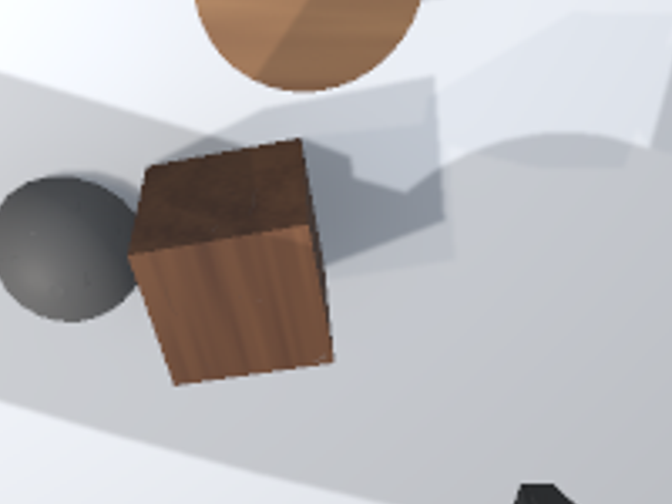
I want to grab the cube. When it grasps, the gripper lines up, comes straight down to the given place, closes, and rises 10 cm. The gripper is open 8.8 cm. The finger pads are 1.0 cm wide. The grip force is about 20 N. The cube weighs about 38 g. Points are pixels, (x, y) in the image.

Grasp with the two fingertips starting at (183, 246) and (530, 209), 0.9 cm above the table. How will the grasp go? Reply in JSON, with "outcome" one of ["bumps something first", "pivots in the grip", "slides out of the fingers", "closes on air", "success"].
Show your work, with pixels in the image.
Way in: a finger hits the cube at (174, 335).
Answer: {"outcome": "bumps something first"}
